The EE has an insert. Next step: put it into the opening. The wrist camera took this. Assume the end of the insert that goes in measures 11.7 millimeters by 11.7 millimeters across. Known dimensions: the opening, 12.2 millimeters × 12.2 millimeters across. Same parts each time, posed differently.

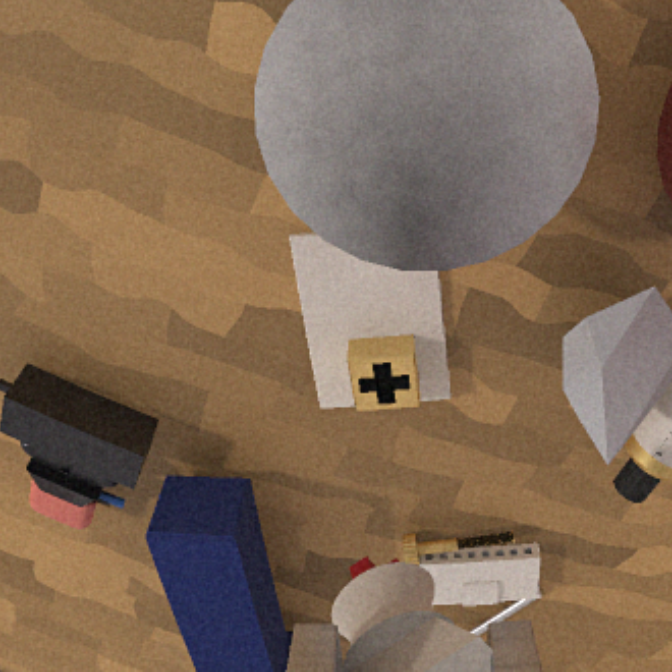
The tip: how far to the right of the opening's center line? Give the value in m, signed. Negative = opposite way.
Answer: 0.000

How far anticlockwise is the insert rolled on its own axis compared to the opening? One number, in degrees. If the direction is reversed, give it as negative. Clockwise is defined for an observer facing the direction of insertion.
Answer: 26

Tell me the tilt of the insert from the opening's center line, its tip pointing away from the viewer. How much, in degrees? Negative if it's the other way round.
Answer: 19

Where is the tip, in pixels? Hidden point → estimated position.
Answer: (376, 581)

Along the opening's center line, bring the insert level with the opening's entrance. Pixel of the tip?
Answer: (381, 393)

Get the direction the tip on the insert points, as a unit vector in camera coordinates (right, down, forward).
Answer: [-0.25, -0.02, 0.97]

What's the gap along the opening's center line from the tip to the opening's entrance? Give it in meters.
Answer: 0.059 m

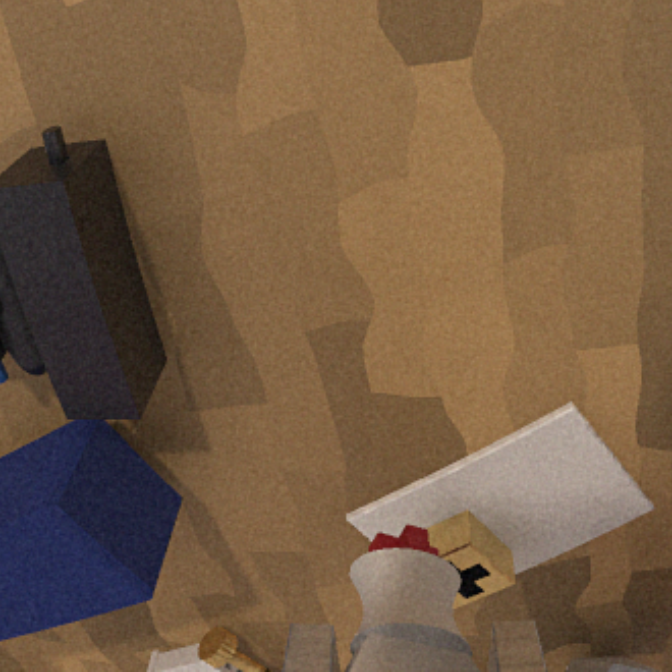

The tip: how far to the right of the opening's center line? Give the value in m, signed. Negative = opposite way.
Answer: -0.010

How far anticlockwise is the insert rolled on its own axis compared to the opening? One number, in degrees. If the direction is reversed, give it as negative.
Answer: 29

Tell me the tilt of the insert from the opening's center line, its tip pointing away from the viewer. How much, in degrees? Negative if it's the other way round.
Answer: 3

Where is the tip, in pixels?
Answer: (403, 546)

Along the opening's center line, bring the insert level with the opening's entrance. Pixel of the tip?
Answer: (403, 538)

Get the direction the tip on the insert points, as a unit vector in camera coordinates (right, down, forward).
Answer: [-0.11, -0.33, 0.94]

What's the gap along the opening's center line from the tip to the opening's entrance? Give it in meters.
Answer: 0.002 m

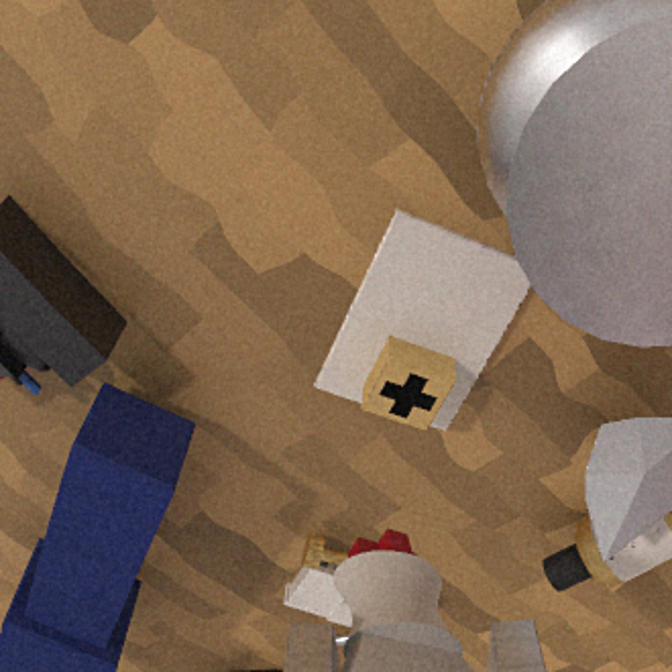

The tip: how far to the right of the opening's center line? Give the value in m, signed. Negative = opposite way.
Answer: -0.005

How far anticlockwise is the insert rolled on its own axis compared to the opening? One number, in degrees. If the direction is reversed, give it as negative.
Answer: -6

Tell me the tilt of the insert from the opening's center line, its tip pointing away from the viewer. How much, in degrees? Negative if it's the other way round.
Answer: 5

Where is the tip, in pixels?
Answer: (382, 551)

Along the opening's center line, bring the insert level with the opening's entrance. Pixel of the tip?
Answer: (384, 400)

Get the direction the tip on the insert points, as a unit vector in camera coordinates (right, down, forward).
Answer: [-0.21, -0.29, 0.93]

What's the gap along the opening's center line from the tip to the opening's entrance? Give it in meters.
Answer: 0.044 m

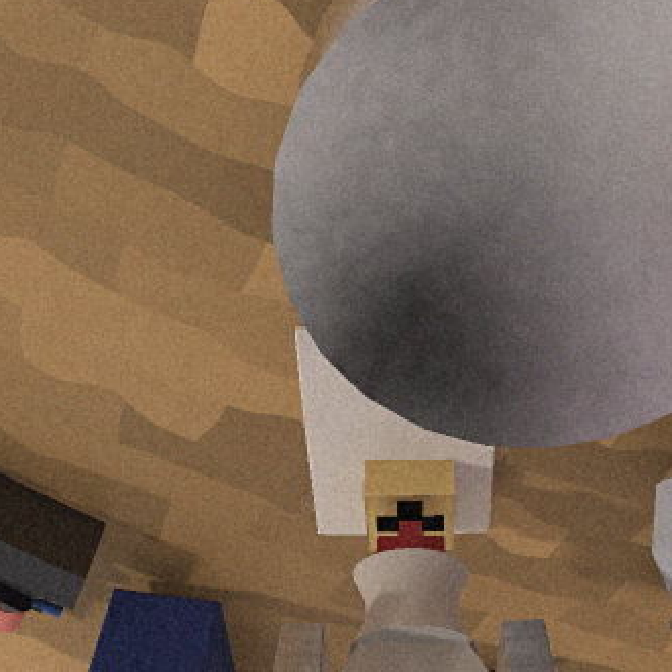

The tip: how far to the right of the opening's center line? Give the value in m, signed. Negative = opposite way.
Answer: 0.000

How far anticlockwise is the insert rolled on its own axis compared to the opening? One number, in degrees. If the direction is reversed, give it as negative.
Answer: 0

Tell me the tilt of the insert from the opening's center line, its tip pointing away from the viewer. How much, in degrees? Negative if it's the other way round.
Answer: 0

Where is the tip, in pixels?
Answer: (410, 542)

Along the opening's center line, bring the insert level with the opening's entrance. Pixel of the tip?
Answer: (410, 524)

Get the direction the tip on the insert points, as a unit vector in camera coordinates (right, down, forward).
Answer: [-0.06, -0.37, 0.93]

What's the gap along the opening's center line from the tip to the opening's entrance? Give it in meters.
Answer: 0.005 m
